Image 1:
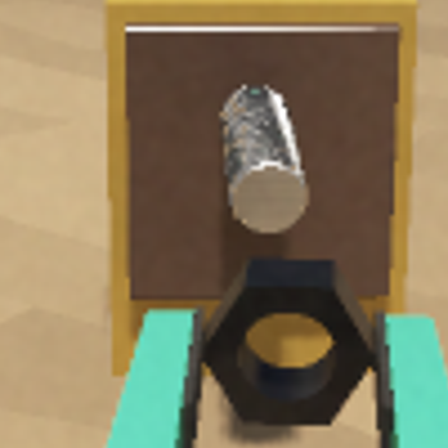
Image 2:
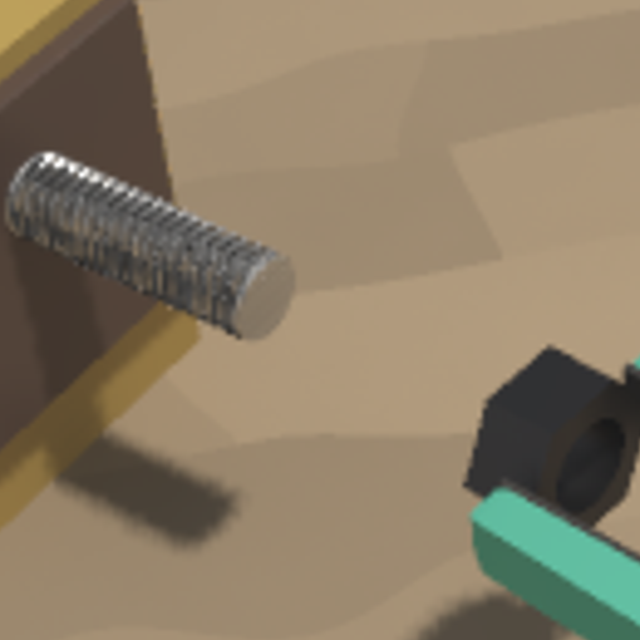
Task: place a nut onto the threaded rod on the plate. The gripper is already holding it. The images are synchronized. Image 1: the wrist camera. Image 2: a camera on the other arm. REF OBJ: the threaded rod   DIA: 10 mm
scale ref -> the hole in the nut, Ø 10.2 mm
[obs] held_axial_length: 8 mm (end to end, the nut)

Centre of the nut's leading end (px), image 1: (290, 325)
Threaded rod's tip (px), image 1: (269, 199)
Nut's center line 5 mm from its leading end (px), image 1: (288, 344)
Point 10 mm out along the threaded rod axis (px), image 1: (274, 230)
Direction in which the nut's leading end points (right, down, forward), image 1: [0.04, -0.21, 0.98]
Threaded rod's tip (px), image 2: (267, 299)
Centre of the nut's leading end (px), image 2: (523, 430)
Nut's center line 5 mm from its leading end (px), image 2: (562, 451)
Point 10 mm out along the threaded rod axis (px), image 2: (345, 334)
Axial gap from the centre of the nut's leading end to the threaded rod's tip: 0.031 m
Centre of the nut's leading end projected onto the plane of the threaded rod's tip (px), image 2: (272, 315)
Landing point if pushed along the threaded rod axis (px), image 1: (271, 218)
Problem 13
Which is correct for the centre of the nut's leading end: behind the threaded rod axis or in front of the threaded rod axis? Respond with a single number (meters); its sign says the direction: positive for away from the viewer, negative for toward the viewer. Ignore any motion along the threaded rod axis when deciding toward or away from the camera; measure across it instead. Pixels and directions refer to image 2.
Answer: +0.002
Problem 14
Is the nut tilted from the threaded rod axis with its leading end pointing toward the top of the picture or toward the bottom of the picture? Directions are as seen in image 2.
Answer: Up
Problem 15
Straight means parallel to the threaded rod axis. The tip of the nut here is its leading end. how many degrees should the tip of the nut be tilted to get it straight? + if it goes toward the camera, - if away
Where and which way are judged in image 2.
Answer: +5.8°
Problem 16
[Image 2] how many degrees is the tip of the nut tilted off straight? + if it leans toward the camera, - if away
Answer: -5.8°
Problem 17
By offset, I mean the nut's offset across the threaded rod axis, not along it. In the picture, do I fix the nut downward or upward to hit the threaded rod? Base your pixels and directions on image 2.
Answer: Fix it upward in the picture.
